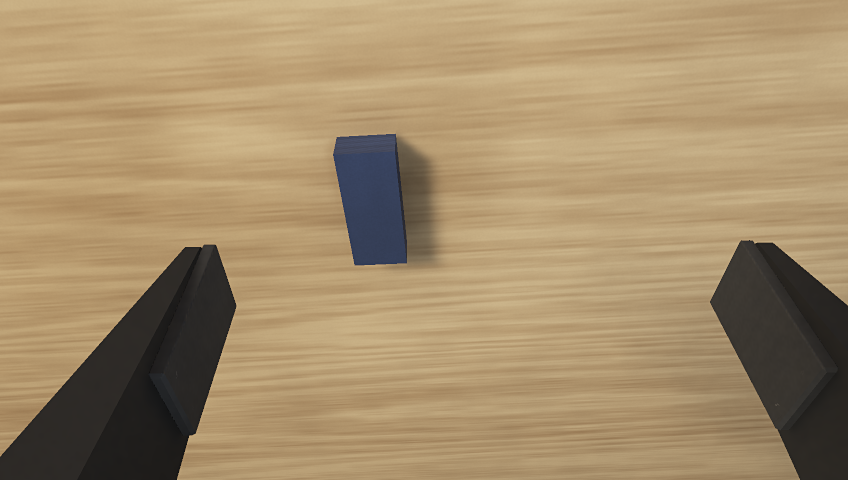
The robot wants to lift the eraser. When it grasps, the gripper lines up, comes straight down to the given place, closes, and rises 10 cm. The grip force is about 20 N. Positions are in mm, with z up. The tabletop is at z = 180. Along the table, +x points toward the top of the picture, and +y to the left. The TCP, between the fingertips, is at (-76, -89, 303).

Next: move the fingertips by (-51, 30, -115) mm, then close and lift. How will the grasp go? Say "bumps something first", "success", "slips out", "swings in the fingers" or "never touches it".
success
